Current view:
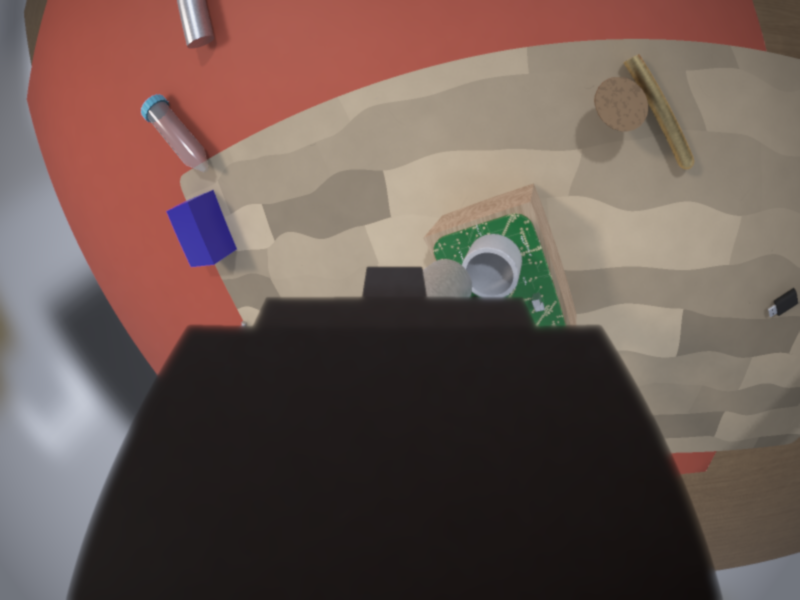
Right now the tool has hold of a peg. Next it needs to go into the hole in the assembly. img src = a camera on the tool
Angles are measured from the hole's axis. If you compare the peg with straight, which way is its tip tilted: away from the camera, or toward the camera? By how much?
Away from the camera, 9.5 degrees
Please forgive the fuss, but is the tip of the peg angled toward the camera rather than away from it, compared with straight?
No
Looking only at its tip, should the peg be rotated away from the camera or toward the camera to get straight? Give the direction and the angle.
Toward the camera, 9.5°
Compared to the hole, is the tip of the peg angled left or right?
Right.
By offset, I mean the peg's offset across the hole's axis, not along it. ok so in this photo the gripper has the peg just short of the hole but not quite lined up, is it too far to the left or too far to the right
too far to the left
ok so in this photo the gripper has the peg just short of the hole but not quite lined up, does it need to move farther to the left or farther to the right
farther to the right
